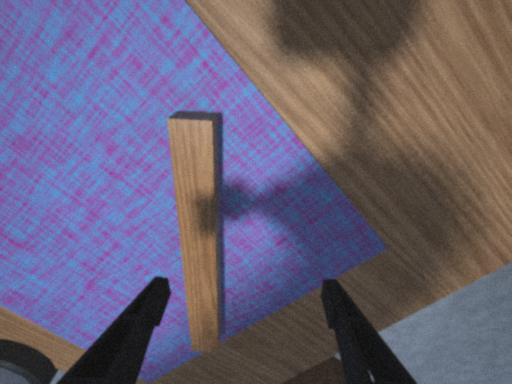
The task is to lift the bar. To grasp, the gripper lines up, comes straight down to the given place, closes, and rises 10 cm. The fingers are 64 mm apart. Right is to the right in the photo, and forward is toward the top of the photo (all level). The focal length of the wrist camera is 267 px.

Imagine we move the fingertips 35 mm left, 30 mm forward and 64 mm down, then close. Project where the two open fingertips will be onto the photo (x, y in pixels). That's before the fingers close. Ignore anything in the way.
(134, 161) and (244, 162)

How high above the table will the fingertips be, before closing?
24 mm

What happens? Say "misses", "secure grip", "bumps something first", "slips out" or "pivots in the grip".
misses
